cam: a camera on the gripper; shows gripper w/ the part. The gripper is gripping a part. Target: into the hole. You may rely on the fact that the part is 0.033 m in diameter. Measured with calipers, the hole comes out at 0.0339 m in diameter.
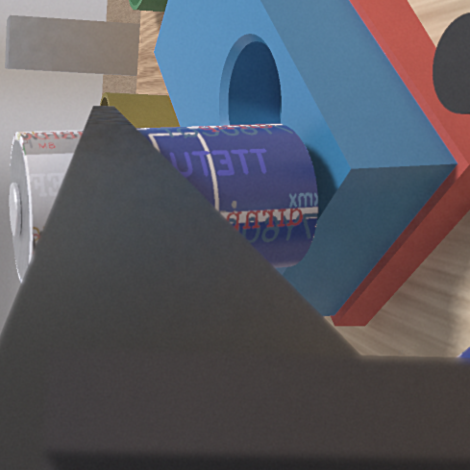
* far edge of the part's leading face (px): (249, 191)
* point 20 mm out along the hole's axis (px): (177, 106)
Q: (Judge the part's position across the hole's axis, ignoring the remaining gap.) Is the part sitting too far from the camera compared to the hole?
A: No
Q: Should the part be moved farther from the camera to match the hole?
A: Yes
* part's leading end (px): (280, 195)
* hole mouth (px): (247, 104)
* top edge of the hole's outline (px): (245, 42)
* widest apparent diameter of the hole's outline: 125 px
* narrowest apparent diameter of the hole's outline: 55 px
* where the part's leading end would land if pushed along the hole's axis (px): (303, 193)
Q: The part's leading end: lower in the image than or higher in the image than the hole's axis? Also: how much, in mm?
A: 23 mm lower
